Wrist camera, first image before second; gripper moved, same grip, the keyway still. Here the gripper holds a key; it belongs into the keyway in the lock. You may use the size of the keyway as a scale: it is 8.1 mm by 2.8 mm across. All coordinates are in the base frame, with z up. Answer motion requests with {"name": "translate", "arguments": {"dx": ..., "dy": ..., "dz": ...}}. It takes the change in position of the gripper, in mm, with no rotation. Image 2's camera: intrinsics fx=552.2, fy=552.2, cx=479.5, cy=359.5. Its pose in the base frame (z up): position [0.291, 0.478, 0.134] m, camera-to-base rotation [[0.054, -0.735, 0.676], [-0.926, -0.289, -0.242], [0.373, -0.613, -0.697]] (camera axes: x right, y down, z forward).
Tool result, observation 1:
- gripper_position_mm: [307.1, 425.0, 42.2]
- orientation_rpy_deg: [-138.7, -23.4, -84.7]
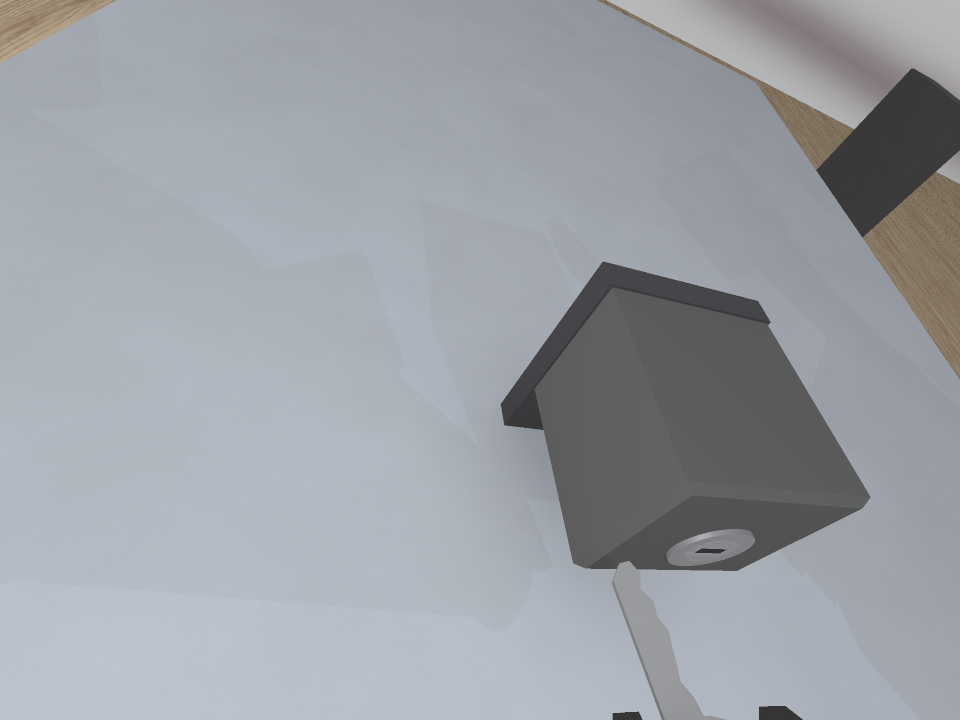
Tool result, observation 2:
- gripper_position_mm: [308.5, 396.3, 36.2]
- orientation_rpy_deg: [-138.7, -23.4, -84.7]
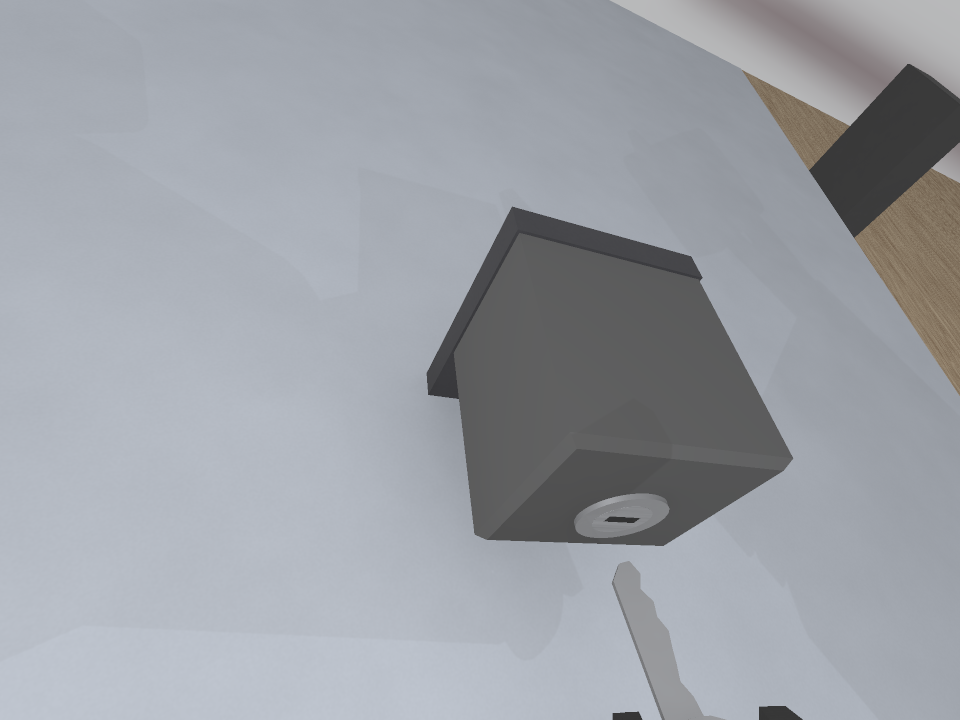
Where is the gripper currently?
[308.5, 396.3, 36.2]
